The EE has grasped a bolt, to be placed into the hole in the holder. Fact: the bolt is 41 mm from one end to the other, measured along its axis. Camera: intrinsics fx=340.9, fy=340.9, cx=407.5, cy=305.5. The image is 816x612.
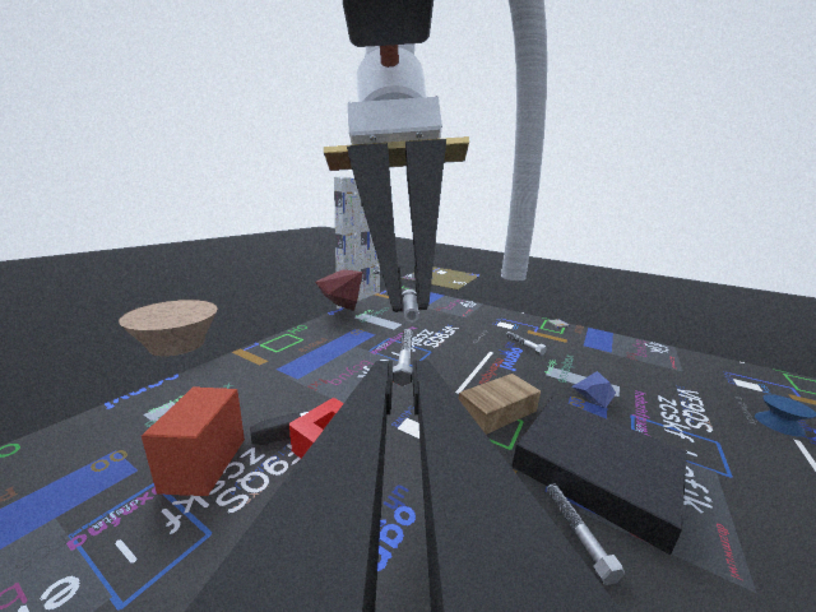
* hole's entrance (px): (411, 315)
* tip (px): (407, 332)
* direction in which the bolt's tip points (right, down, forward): [0.07, -0.45, 0.89]
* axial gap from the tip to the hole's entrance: 24 mm
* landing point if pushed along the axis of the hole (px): (405, 315)
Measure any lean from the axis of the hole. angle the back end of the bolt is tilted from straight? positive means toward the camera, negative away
-3°
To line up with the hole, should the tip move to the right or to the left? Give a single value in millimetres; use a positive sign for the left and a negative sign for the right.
-4
